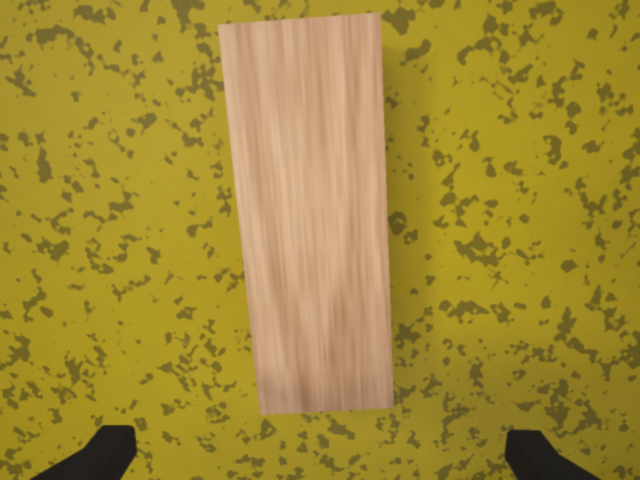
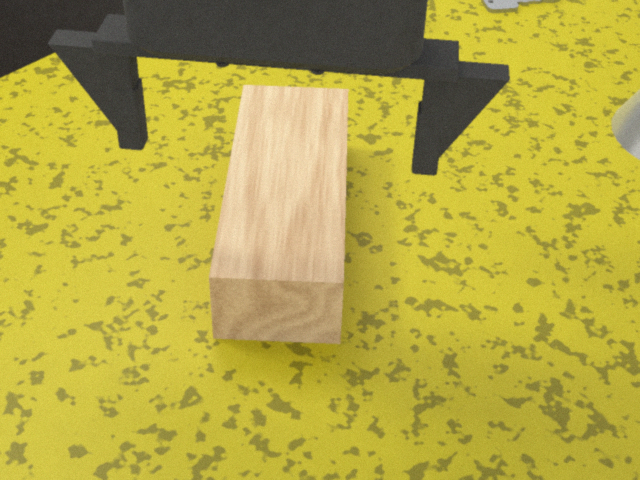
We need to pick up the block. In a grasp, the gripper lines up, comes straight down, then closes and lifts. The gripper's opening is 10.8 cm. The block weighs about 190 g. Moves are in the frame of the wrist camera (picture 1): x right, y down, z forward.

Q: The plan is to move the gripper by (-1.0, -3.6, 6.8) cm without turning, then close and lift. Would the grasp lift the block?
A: Yes
